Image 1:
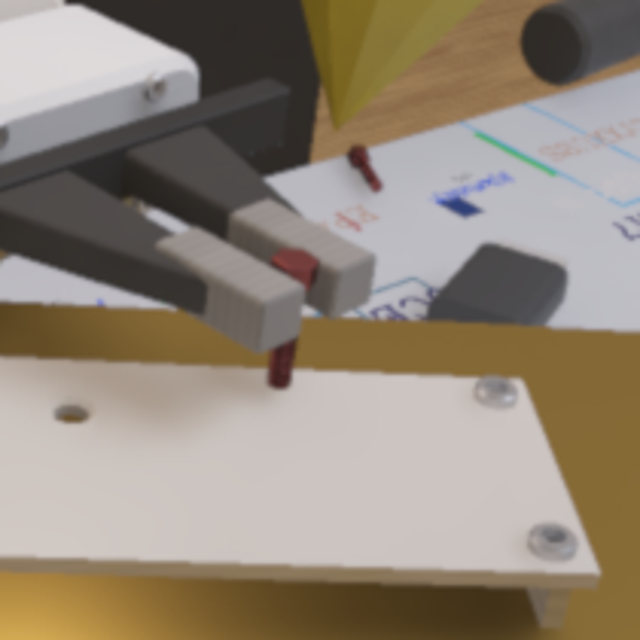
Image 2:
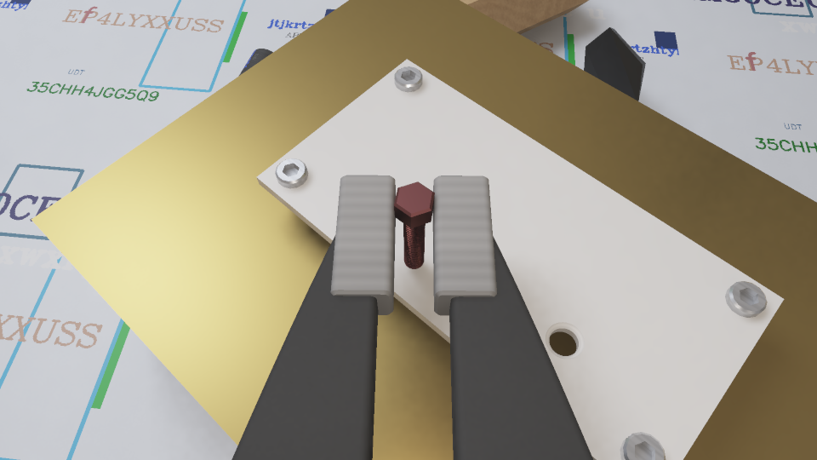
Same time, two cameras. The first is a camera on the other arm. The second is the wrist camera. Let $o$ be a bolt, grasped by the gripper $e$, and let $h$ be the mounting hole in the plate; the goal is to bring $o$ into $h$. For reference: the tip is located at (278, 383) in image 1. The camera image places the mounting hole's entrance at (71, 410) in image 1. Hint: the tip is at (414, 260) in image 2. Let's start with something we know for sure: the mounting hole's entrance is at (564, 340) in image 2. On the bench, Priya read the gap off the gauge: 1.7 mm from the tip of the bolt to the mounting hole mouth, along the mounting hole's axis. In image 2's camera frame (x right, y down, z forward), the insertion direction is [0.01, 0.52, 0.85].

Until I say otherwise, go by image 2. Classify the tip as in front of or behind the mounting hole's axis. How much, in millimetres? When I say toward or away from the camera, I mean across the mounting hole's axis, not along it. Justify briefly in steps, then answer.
Image 2: tip at (414, 260), mounting hole at (564, 340)
Image 1: tip at (278, 383), mounting hole at (71, 410)
Let g be the gap along the axis, d the offset away from image 2's camera, and s the offset to the right in image 2
s ≈ -31.0 mm
In image 2 it looks -2.4 mm out along the axis: 0.42 g + 0.86 d + 0.29 s = -2.4
In image 1 it looks 6.0 mm out along the axis: 0.84 g - 0.49 d - 0.26 s = 6.0
Solving: g = 1.6 mm, d = 6.9 mm
Answer: 6.9 mm behind

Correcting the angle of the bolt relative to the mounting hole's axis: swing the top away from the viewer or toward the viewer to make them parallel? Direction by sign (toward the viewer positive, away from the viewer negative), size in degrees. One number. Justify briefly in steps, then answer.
If it were straight, the bolt would be seen about 28° from end-on
It's seen about 28° from end-on
Its top leans 28 - 28 = 0°
Answer: 0
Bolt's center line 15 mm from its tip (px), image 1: (290, 297)
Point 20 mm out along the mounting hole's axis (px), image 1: (80, 291)
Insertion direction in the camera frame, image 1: [-0.11, 0.86, 0.51]
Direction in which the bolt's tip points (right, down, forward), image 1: [-0.11, 0.86, 0.51]
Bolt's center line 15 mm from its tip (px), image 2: (414, 219)
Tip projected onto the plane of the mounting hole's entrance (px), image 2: (414, 264)
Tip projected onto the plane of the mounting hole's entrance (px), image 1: (277, 393)

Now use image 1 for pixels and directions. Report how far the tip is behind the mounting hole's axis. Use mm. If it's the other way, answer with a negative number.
+10.4
